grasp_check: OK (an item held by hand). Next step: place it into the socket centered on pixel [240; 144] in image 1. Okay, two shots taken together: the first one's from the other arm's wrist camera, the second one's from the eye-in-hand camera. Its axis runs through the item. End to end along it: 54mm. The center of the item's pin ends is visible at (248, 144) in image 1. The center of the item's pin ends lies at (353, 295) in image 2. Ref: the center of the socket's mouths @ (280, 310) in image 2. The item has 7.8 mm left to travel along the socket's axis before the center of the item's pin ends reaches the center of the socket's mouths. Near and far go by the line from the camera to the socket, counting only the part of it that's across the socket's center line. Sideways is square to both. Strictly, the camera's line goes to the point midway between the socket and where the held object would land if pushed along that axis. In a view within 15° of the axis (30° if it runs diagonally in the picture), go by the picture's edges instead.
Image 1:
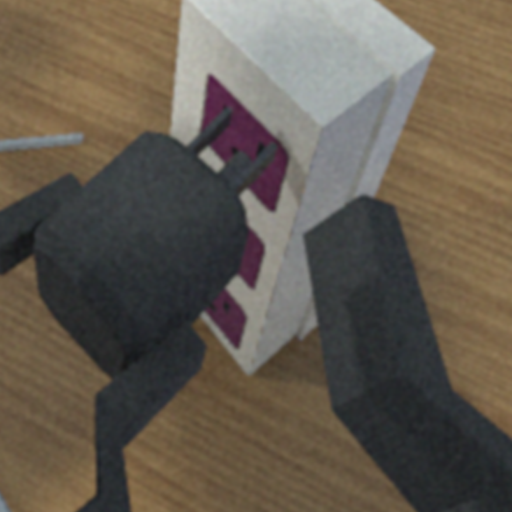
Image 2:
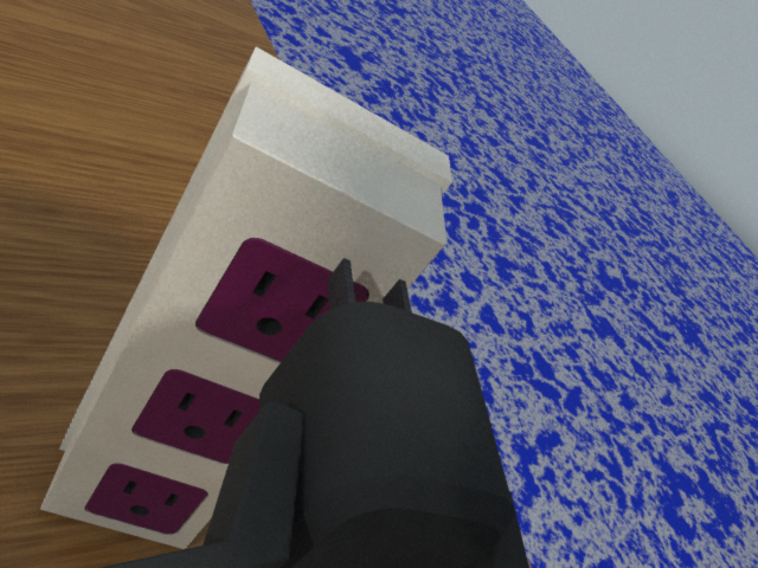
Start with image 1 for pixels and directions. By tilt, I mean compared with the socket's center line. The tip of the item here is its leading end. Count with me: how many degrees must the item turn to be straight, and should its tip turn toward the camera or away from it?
3 degrees, toward the camera.
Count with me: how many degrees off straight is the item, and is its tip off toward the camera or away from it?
3 degrees, away from the camera.
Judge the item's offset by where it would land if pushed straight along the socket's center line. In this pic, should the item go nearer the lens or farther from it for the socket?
Farther
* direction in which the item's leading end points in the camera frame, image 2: [-0.11, -0.70, 0.70]
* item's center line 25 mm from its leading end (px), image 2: (365, 397)
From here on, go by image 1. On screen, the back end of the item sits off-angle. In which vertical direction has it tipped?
Down
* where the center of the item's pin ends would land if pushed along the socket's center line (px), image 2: (355, 270)
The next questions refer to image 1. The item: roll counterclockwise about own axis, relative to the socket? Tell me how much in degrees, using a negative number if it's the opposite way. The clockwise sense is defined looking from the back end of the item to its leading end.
0
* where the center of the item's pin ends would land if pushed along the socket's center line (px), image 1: (273, 126)
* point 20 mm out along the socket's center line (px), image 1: (180, 188)
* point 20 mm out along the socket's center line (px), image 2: (268, 379)
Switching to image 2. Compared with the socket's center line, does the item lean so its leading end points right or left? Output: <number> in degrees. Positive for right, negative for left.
-8
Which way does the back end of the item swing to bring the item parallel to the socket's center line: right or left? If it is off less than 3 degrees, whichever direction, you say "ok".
left
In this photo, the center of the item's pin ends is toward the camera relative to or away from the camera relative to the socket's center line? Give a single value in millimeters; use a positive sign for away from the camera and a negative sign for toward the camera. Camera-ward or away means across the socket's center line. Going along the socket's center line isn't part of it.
-14.1
